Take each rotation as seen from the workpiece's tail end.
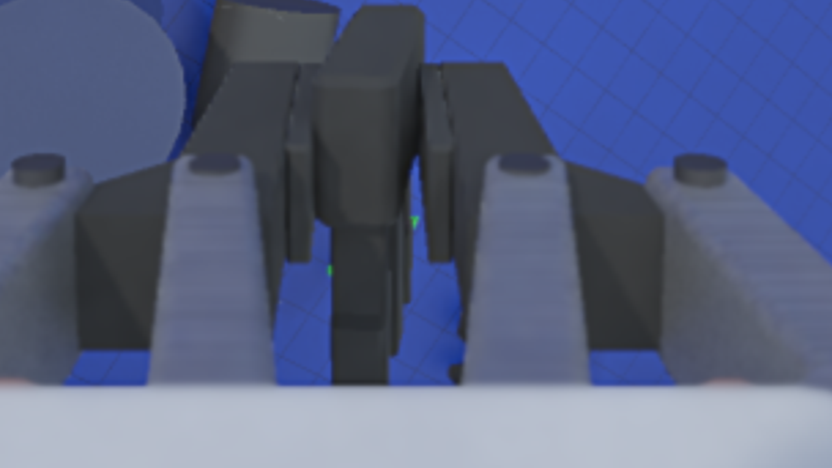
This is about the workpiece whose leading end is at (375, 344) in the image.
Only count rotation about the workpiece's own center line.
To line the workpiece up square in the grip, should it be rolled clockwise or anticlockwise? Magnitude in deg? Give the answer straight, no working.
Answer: 7° anticlockwise
